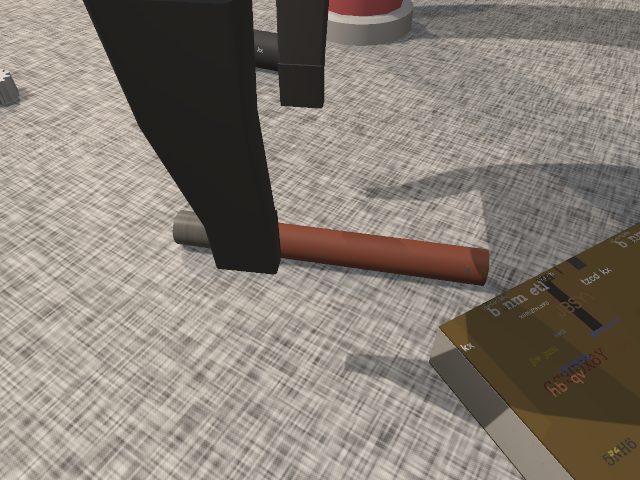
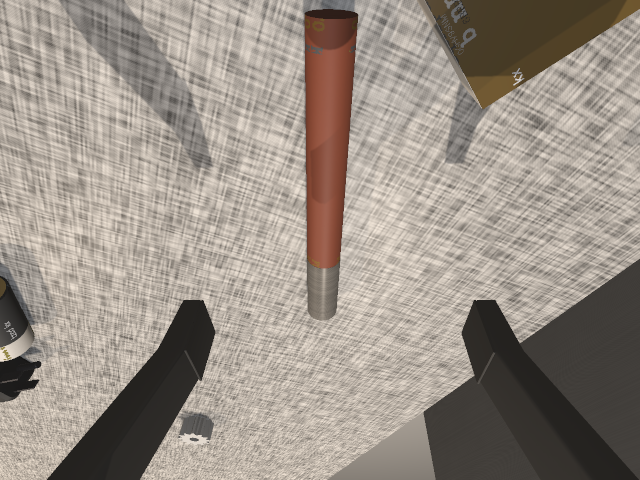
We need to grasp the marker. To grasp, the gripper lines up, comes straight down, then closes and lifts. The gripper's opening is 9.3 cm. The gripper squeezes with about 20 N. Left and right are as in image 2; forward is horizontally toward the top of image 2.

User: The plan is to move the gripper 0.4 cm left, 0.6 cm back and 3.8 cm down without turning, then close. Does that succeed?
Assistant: No

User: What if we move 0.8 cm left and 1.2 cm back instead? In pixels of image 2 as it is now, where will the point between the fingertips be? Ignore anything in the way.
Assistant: (313, 335)

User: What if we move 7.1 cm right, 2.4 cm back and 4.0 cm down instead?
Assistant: (480, 284)

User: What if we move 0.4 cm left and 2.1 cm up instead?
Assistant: (323, 371)

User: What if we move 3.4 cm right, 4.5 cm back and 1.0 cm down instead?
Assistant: (406, 359)

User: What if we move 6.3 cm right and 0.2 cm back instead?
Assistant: (511, 324)

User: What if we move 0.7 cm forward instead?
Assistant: (337, 304)

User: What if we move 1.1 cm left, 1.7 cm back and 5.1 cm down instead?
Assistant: (313, 253)
